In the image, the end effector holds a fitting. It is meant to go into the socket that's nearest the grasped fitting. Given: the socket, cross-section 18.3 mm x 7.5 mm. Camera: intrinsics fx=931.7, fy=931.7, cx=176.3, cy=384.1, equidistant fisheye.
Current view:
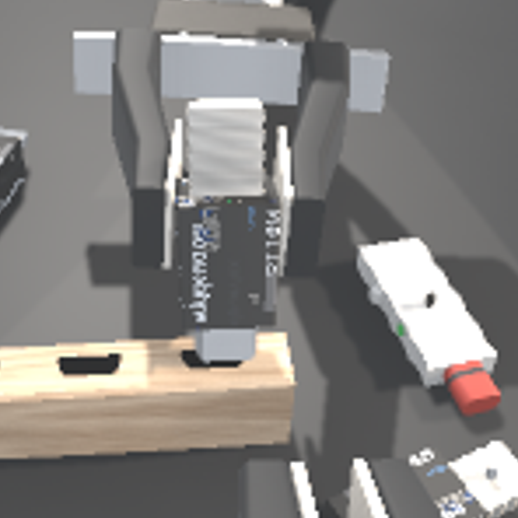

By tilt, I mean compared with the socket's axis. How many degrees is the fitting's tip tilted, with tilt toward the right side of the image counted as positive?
2°

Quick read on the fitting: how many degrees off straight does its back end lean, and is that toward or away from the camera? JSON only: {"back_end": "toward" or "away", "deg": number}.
{"back_end": "away", "deg": 15}

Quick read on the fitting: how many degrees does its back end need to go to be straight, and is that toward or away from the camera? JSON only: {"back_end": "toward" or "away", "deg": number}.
{"back_end": "toward", "deg": 15}

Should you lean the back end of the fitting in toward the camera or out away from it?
toward

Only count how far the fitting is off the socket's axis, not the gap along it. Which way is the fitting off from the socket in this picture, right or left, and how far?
Right, 3.7 mm
